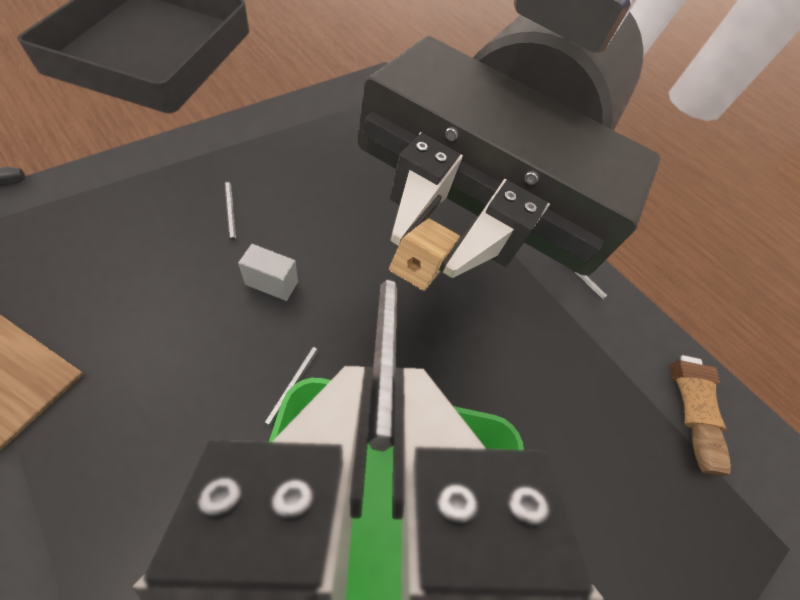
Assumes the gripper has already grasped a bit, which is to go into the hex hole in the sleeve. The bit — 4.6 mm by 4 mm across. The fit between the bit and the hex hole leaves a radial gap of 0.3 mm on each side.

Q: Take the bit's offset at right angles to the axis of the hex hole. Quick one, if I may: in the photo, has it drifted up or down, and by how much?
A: Up, 2.1 mm
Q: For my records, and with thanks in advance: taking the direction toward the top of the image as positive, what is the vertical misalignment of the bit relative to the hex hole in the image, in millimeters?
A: +2.1 mm
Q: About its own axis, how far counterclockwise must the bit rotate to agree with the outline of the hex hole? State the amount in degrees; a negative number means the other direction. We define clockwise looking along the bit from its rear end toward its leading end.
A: -6
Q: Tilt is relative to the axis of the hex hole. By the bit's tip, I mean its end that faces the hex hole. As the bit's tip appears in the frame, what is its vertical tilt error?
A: Tip tilted up
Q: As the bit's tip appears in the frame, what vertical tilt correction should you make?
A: Tip tilted down
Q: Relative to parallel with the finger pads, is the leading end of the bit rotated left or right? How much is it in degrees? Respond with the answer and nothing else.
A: 0°
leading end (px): (388, 286)
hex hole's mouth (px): (413, 264)
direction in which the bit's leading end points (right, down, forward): [0.00, -0.54, 0.84]
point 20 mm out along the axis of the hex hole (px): (390, 288)
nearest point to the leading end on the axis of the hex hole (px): (385, 293)
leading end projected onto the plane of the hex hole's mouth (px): (417, 258)
